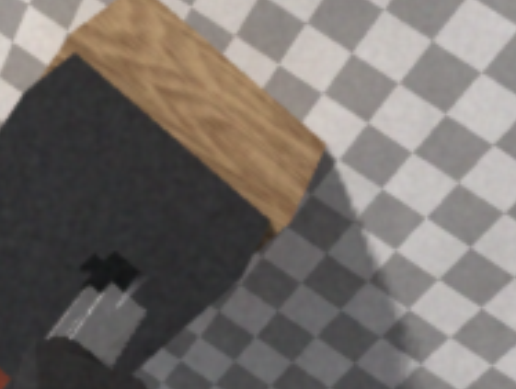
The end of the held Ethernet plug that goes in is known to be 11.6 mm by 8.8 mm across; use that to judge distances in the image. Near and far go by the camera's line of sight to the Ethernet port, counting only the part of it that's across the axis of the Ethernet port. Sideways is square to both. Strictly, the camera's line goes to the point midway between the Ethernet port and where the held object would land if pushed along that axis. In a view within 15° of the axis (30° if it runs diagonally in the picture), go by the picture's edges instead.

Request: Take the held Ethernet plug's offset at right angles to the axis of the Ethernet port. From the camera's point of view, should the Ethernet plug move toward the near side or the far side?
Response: Toward the far side.
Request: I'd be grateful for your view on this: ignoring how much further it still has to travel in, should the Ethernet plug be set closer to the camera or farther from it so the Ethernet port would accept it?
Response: farther
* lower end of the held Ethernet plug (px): [110, 315]
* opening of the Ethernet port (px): [112, 283]
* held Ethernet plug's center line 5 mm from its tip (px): [96, 336]
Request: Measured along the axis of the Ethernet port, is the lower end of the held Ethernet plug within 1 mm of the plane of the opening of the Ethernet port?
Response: no
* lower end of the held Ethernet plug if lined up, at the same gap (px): [85, 320]
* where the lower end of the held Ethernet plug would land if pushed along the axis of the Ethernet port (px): [136, 278]
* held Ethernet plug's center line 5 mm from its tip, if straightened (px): [96, 336]
